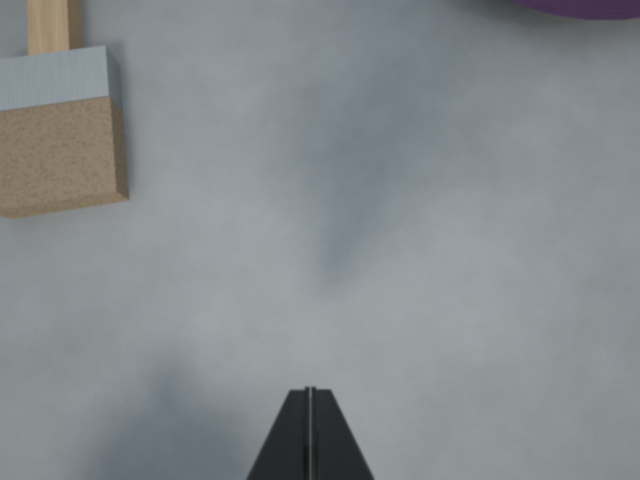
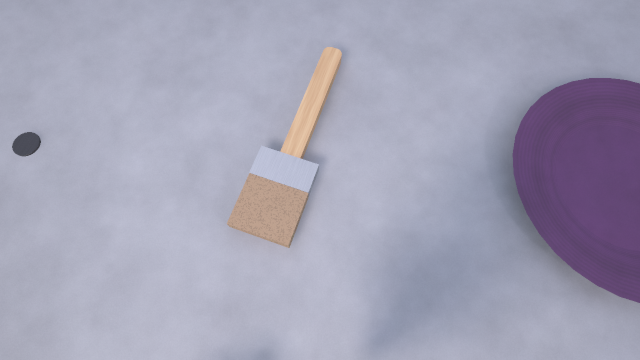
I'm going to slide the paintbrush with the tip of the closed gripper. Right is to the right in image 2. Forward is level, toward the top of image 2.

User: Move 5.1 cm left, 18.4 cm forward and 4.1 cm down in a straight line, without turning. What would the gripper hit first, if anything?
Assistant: The paintbrush
